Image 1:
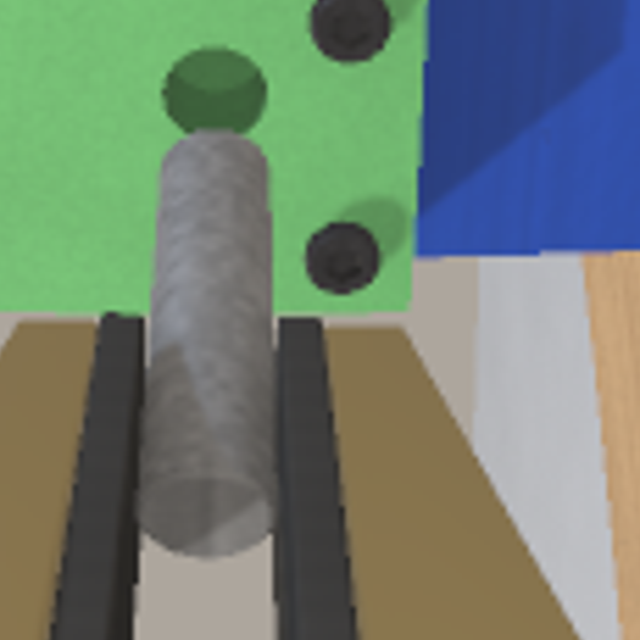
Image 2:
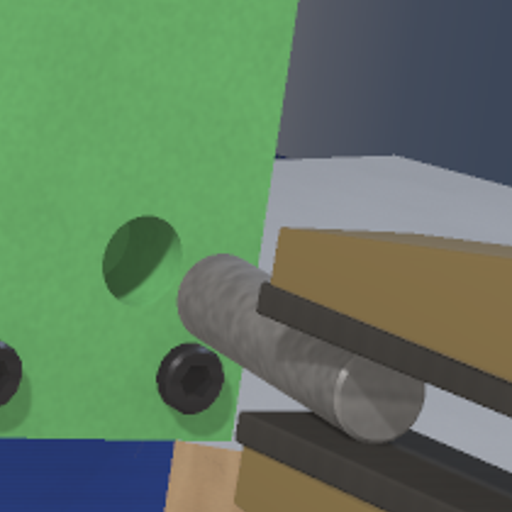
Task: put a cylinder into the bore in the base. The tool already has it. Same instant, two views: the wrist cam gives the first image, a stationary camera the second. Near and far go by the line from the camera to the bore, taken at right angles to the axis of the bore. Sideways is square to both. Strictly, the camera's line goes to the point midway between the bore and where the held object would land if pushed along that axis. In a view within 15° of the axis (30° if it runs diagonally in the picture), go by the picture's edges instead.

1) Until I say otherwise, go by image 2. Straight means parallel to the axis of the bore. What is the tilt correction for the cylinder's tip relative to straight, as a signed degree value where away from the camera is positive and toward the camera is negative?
-9°
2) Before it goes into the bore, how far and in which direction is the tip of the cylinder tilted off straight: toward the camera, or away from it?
9° away from the camera
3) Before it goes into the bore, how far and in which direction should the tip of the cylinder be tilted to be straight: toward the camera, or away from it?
9° toward the camera
